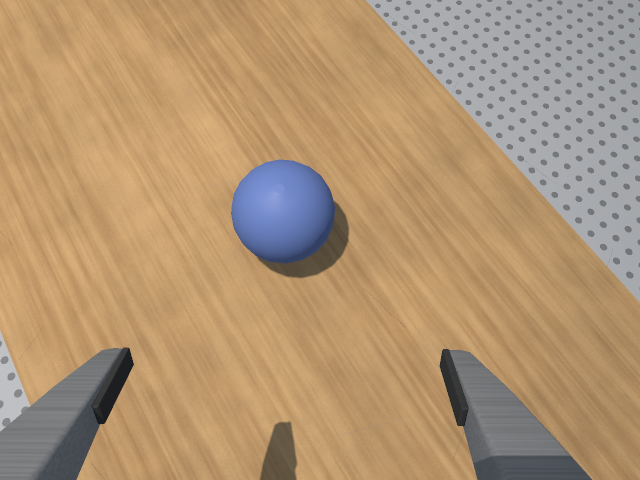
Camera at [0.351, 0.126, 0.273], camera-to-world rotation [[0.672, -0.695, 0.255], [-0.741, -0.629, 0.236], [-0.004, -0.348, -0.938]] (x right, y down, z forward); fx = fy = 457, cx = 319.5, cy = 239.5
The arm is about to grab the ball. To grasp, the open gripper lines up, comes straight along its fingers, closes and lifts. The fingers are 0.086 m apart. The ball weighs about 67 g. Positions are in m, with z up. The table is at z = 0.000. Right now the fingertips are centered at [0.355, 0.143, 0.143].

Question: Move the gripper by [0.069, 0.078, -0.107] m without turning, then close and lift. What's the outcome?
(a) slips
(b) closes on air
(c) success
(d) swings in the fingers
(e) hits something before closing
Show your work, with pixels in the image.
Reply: Open fingertips: [209, 192] and [358, 193]
Their height above the table: 0.035 m
Way in: clear.
The fingers overlap it by 0.033 m from their tips.
Width at the pads: 0.056 m
Once gripped, the pads press on it about 15° from head-on.
Weight: about 67 g
Center of mass: [283, 211]
The pads can hold that.
Answer: c
